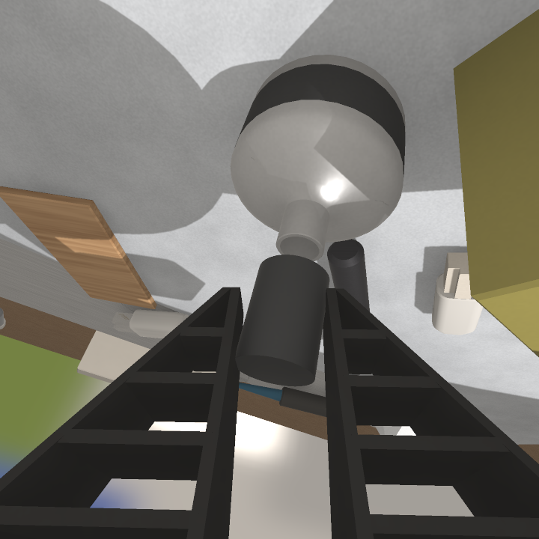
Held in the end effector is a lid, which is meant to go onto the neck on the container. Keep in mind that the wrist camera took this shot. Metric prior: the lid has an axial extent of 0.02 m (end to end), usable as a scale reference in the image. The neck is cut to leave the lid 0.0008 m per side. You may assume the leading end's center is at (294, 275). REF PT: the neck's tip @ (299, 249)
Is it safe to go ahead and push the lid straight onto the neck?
Yes. It's lined up and straight, so slide it straight on.
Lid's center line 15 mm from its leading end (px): (279, 344)
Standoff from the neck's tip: 6.5 mm
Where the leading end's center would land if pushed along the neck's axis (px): (299, 249)
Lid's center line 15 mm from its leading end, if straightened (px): (278, 344)
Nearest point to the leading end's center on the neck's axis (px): (293, 275)
